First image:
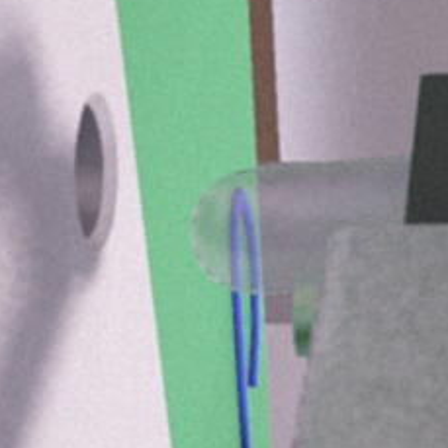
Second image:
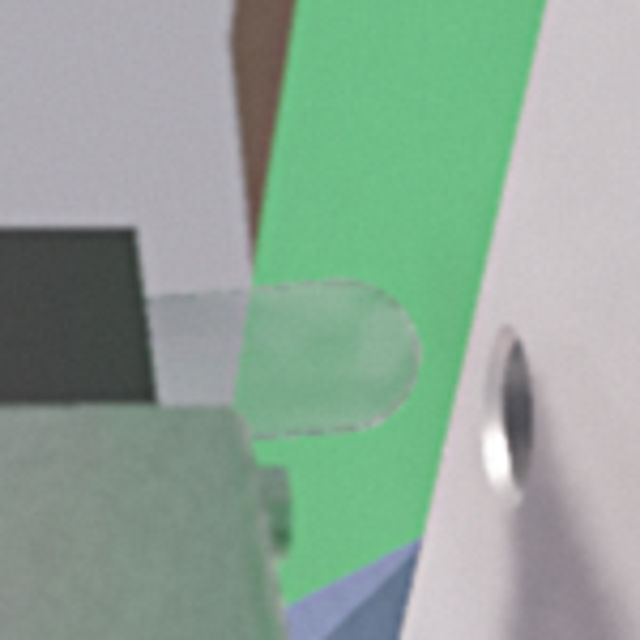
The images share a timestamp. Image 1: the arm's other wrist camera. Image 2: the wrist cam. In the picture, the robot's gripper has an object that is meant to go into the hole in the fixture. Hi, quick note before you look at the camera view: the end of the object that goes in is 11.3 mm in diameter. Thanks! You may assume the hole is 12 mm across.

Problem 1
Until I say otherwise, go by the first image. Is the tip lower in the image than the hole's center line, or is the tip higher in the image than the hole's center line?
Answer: Lower

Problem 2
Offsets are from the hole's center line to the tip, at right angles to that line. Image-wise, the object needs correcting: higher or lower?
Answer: Higher

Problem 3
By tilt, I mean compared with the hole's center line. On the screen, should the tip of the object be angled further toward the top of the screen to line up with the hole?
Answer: Yes

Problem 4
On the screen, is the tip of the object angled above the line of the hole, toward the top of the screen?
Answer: No

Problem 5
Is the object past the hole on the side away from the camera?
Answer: Yes

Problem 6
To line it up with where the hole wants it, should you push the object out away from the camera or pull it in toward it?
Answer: Pull in

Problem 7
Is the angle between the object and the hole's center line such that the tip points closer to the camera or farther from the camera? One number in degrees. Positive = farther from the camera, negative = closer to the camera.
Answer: +3

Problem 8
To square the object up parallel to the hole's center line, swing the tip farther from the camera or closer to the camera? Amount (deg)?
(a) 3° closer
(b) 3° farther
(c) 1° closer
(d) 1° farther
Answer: a

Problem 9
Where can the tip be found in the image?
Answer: (194, 236)

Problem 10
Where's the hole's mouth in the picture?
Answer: (97, 170)

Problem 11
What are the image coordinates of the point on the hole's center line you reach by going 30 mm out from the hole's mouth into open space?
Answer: (439, 168)

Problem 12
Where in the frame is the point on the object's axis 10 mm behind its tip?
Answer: (304, 226)

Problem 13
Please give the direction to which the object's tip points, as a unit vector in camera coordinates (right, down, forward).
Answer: [-0.99, 0.09, 0.07]

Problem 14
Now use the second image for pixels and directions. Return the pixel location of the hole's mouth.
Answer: (507, 416)

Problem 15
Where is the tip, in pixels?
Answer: (417, 348)

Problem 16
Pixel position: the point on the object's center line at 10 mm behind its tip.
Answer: (281, 361)

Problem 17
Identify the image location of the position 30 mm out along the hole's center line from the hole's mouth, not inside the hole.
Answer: (113, 419)

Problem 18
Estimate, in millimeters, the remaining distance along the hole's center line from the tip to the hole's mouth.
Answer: 7.8 mm

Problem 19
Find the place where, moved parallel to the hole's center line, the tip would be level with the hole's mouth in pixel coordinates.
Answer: (522, 347)

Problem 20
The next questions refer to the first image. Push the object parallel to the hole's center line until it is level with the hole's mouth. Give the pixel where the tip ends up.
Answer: (108, 237)

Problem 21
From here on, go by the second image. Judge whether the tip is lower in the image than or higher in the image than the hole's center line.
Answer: Higher

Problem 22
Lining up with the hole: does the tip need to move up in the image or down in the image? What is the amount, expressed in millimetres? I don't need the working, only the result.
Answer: 5.1 mm down
